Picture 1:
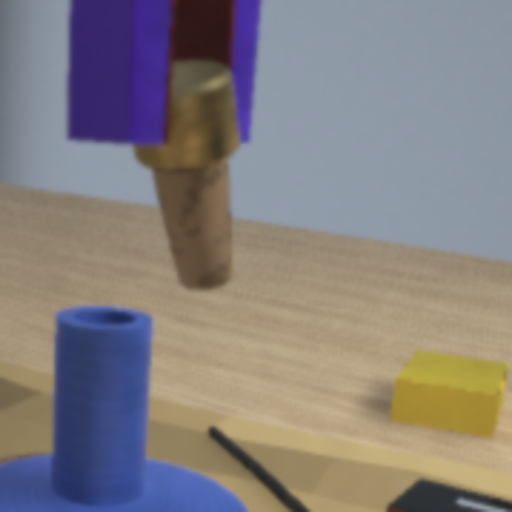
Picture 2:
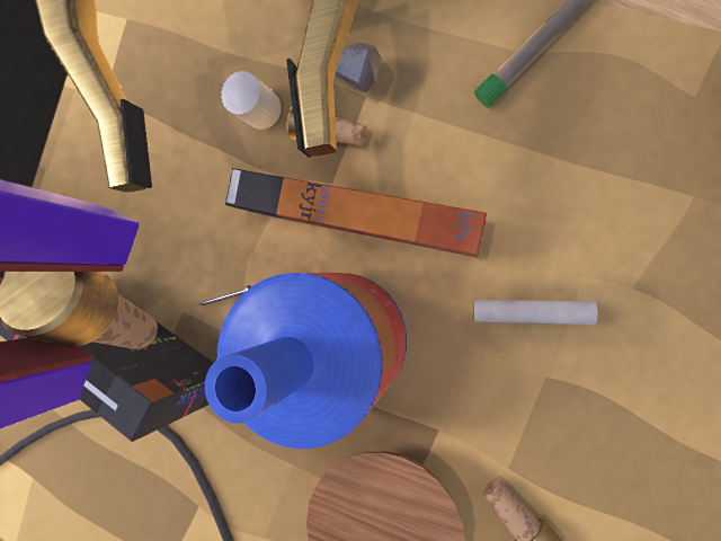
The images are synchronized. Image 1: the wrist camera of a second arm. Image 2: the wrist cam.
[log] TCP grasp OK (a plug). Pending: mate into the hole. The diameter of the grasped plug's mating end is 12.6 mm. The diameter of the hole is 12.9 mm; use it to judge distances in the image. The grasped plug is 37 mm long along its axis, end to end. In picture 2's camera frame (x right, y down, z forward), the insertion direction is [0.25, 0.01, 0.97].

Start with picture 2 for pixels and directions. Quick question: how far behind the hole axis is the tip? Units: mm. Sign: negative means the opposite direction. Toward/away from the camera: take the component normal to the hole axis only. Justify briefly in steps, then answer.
Picture 2: tip at (140, 331), hole at (235, 388)
Picture 1: tip at (205, 277), hole at (104, 317)
Let g be the gap along the axis, d the offset away from picture 2's camera, and s the offset downward in picture 2
s ≈ -22.7 mm
In picture 2 it looks 16.5 mm out along the axis: 0.54 g + 0.83 d + 0.13 s = 16.5
In picture 1 it looks 7.8 mm out along the axis: 0.97 g + 0.03 d + 0.23 s = 7.8
Solving: g = 13.0 mm, d = 15.0 mm
=> 15.0

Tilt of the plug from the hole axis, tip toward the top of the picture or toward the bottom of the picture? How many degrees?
Down, 16 degrees

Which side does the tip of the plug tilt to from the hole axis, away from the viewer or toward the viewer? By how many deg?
Away, 15 degrees
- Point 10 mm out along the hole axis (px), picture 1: (106, 268)
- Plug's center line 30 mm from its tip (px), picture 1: (183, 116)
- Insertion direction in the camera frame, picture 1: [-0.06, 0.99, 0.16]
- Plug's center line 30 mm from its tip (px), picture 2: (62, 300)
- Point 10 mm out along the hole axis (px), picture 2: (215, 398)
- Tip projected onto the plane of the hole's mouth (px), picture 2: (172, 325)
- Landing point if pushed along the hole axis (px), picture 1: (201, 348)
